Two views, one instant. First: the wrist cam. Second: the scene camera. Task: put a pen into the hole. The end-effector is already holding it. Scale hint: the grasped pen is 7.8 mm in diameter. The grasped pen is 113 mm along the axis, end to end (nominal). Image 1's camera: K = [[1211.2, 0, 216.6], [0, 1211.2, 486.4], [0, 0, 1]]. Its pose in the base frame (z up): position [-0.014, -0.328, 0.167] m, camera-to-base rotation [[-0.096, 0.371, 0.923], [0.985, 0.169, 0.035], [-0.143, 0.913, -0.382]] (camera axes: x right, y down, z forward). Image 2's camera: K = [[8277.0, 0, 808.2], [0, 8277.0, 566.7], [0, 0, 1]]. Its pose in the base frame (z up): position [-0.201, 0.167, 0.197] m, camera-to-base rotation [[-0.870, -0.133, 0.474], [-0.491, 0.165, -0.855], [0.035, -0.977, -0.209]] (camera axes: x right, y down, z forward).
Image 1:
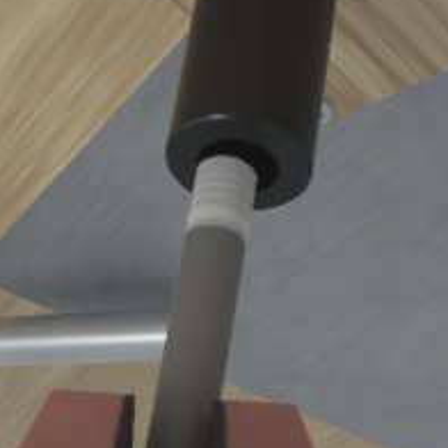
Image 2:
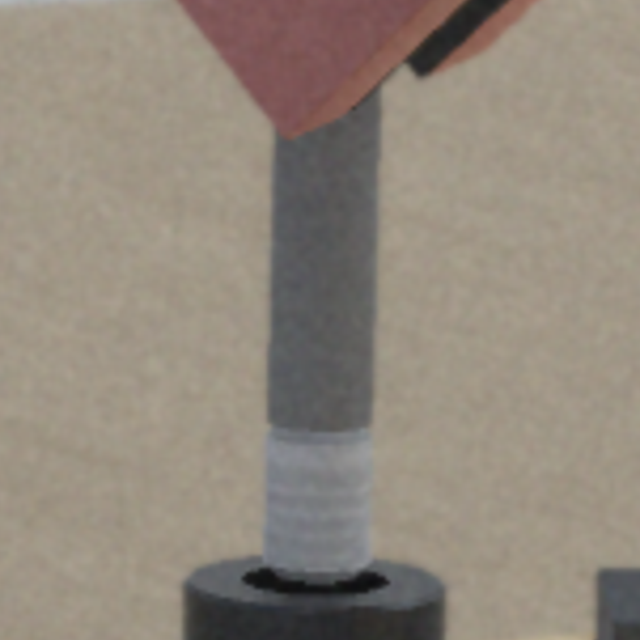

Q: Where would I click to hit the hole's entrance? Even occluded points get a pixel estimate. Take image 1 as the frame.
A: (238, 167)

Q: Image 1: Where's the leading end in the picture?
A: (227, 169)

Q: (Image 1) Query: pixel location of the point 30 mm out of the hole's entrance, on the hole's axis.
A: (203, 372)

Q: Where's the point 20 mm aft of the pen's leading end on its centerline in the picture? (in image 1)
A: (204, 302)

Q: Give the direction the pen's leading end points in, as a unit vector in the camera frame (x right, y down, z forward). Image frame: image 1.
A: [0.15, -0.91, 0.38]

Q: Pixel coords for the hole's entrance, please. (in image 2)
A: (315, 580)

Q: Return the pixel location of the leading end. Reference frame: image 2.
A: (316, 573)

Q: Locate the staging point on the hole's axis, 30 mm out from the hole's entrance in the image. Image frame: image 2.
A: (324, 170)

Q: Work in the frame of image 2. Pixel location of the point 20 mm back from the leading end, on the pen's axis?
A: (322, 302)

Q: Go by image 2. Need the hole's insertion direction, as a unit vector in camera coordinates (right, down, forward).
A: [-0.04, 0.98, 0.21]

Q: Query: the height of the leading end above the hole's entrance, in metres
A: 0.0002

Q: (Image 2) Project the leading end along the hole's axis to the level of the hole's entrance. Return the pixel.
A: (316, 575)

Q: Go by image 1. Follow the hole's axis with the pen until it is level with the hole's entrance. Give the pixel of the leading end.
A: (228, 168)

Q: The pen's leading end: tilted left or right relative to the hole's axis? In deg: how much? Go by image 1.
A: 0°

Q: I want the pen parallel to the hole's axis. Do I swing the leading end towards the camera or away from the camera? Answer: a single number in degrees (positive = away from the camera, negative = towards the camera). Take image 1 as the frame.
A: 0

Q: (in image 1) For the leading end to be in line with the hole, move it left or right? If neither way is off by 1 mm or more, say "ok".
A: Right

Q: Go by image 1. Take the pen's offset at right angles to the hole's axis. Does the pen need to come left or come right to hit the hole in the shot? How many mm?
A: Right, 1.2 mm
